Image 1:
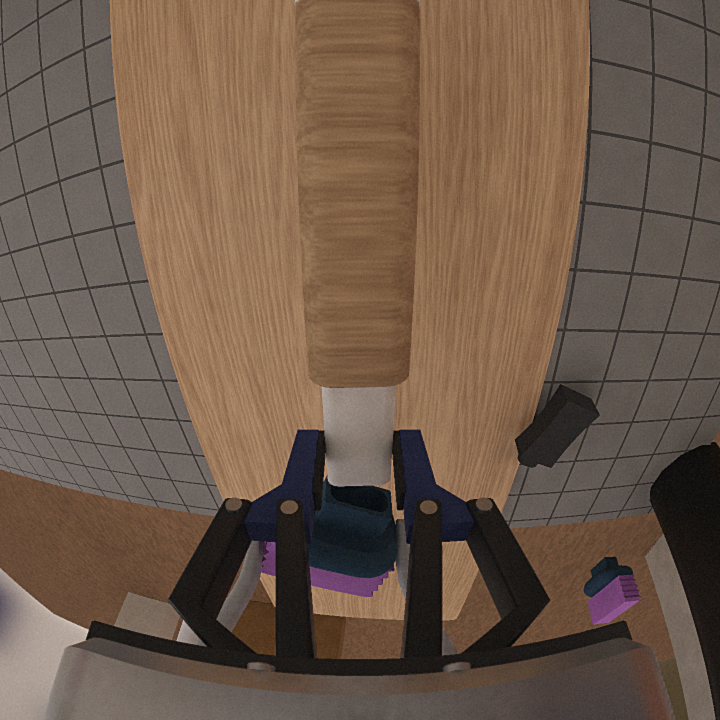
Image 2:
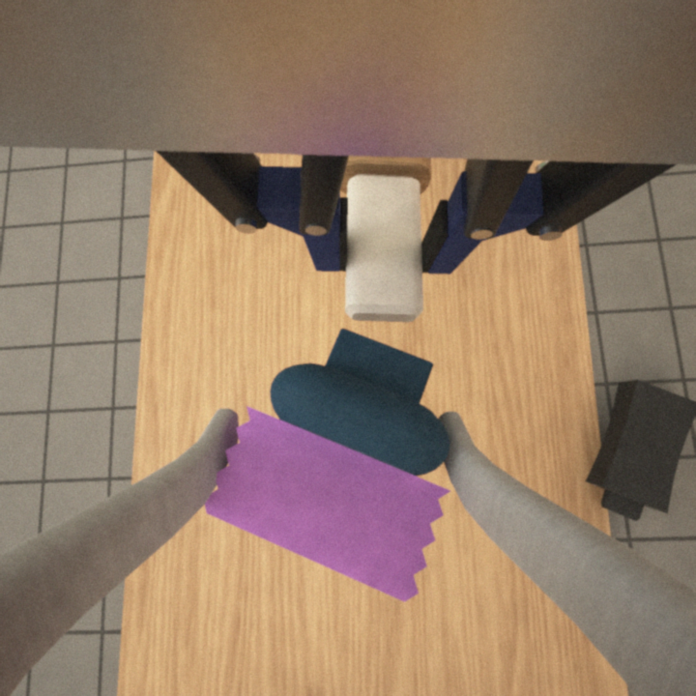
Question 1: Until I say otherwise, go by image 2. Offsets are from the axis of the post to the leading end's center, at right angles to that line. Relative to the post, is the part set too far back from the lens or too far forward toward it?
Too far back from the lens, 0.9 mm.
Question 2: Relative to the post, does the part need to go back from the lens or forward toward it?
Forward toward the lens, 0.9 mm.
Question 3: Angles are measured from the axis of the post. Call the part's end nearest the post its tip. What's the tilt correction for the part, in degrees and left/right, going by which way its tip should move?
21° left
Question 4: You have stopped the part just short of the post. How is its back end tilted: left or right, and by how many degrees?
Left, 21°
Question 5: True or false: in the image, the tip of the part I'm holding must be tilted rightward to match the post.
False
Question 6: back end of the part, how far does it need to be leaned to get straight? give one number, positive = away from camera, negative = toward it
+4°
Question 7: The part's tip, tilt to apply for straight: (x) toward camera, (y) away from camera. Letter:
x
